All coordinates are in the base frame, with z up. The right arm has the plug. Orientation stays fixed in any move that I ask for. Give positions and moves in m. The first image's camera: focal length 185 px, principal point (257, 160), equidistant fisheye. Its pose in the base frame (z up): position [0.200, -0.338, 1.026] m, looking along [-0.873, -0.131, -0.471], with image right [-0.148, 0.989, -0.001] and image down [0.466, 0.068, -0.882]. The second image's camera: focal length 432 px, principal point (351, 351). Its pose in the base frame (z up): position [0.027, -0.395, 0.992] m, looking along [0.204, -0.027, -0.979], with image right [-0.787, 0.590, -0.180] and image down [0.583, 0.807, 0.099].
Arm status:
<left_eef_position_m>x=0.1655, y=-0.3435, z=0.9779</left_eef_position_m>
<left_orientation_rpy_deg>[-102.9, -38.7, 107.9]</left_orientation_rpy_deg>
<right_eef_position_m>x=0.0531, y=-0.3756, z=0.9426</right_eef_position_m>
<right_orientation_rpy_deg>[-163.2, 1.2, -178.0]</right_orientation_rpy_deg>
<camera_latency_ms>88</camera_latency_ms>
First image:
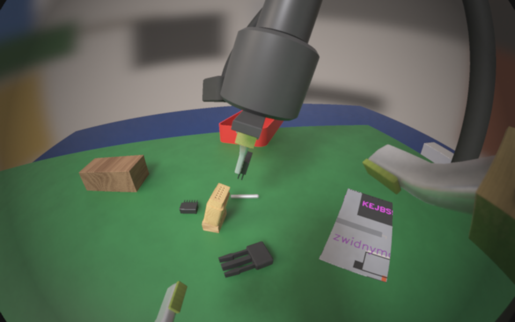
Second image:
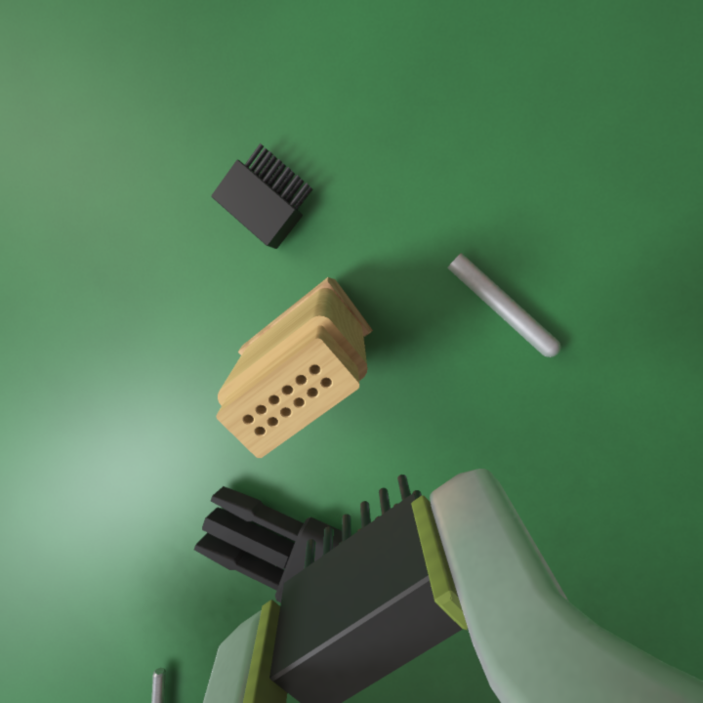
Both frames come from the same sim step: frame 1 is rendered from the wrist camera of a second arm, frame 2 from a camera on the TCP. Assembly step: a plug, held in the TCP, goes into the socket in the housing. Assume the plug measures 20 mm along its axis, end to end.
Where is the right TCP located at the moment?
x=0.0531, y=-0.3756, z=0.9426

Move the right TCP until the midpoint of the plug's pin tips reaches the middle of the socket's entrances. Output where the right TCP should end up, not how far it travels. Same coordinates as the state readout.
x=0.0601, y=-0.3969, z=0.9228
